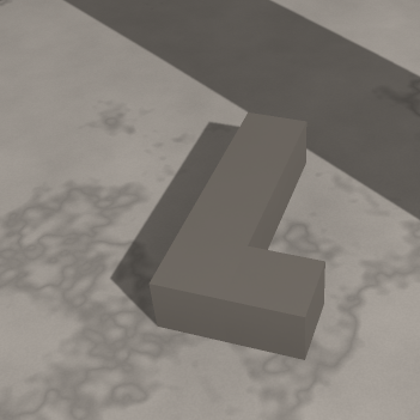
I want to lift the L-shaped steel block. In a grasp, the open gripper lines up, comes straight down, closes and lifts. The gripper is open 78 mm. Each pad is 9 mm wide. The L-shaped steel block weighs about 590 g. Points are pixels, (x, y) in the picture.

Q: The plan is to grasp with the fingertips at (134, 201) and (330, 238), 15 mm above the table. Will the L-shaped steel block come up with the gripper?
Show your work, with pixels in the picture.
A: Way in: clear.
The fingers overlap it by 7 mm from their tips.
Width at the pads: 25 mm
Once gripped, the pads press on it head-on.
Weight: about 590 g
Center of mass: (245, 231), 5 mm horizontally from the middle of where it's gripped
The pads can hold that.
Answer: Yes.
